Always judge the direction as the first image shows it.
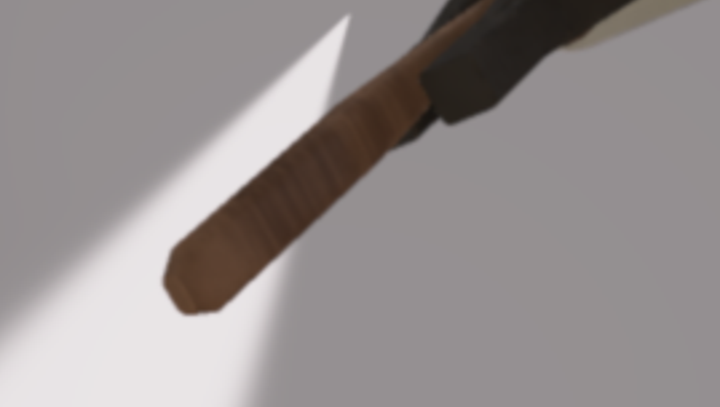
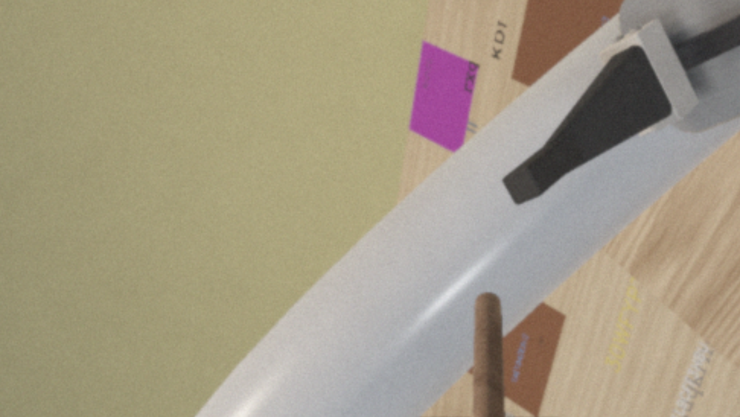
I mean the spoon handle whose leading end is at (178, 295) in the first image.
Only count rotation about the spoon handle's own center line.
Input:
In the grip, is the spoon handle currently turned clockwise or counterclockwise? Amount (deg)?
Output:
Clockwise, 4 degrees
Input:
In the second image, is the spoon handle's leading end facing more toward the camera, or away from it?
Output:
Away
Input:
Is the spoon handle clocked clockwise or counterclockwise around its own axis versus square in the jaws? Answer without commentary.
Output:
Clockwise
